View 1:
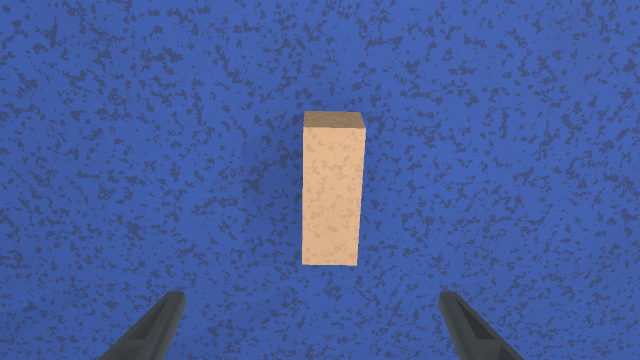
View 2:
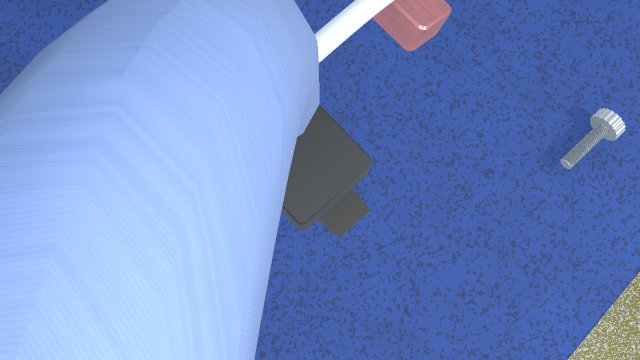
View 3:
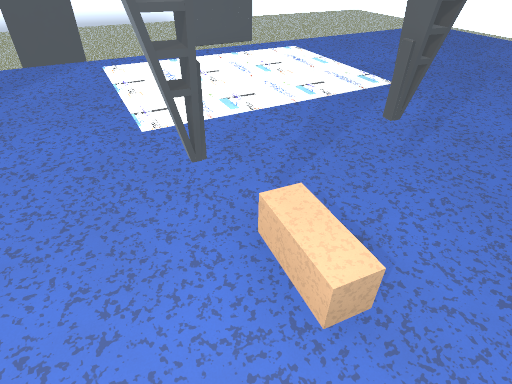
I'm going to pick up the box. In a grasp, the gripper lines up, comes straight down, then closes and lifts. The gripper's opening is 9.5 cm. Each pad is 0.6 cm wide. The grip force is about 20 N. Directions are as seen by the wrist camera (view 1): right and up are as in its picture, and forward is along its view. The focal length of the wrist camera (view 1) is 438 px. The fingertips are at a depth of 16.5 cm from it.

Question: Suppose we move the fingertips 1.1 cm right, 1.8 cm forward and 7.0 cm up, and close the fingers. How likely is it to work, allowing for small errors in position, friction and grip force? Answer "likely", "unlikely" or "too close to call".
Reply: too close to call
